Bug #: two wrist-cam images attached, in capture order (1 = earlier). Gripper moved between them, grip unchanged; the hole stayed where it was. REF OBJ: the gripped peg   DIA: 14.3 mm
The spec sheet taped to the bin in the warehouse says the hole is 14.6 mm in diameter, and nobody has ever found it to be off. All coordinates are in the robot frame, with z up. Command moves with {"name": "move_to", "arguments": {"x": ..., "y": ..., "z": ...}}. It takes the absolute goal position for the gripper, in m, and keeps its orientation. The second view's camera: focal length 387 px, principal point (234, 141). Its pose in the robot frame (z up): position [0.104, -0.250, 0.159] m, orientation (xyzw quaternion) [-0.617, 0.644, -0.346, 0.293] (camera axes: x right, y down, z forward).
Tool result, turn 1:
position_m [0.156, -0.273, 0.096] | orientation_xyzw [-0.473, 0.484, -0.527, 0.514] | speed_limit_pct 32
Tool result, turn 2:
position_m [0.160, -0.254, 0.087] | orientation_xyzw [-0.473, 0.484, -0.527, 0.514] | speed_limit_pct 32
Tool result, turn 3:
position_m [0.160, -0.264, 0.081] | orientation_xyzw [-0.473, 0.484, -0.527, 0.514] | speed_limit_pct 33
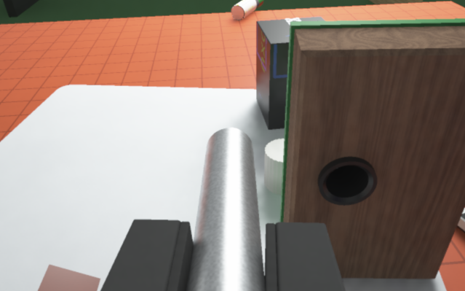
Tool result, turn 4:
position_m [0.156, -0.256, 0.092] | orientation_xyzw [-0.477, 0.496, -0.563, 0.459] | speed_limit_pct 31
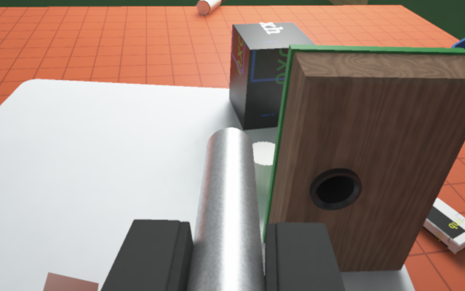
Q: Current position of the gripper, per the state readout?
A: [0.156, -0.256, 0.092]

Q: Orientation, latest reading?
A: [-0.477, 0.496, -0.563, 0.459]

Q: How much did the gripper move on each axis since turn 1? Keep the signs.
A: [0.000, 0.017, -0.004]

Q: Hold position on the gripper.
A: {"name": "move_to", "arguments": {"x": 0.156, "y": -0.256, "z": 0.092}}
